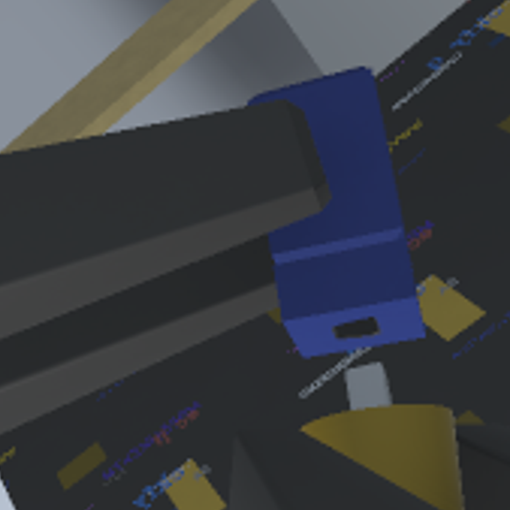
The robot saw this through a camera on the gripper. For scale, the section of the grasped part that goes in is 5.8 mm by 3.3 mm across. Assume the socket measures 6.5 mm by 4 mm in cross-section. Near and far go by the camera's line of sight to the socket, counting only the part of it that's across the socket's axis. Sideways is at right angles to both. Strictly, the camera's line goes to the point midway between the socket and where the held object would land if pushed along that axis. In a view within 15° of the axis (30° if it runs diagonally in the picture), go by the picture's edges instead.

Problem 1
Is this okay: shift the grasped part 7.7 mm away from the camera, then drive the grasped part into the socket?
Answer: Yes. It's already straight, so go ahead.
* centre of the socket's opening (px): [355, 329]
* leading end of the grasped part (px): [365, 372]
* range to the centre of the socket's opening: 13.5 cm
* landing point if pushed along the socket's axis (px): [353, 306]
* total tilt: 0°
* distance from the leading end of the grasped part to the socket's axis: 7.7 mm
